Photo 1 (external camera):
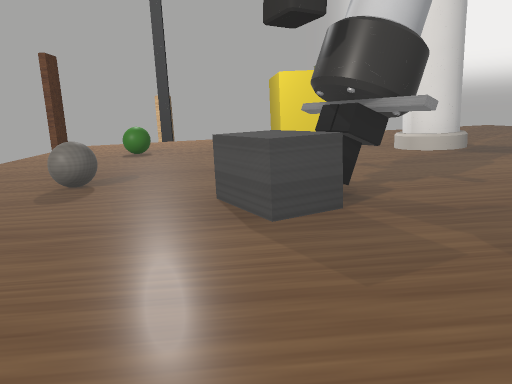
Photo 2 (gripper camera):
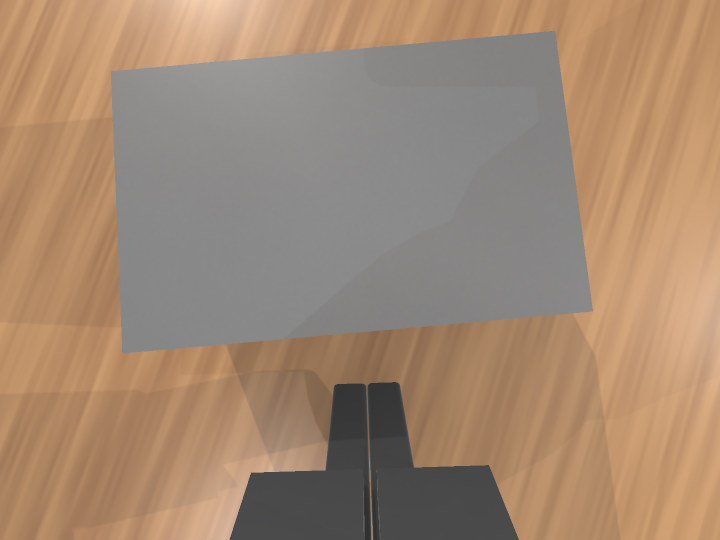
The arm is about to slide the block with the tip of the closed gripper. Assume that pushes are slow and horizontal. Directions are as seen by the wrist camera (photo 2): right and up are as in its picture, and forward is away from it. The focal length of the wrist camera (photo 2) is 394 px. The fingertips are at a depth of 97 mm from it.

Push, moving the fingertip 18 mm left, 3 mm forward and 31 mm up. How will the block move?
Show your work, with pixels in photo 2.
The push goes from (367, 413) to (296, 285).
In photo 2, it goes mostly up.
The center of mass is at (349, 216). Projected to the push's height, it's at (351, 227).
The push's line passes left of the center of mass.
Pushing up, left of the center of mass, turns it clockwise.
Answer: It slides, and turns clockwise by about 20° (seen from above).

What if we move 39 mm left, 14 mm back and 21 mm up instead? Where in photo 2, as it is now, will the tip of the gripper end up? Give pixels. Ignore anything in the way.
(184, 336)

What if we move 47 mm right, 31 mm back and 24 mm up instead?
(653, 339)

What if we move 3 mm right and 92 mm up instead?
(378, 37)
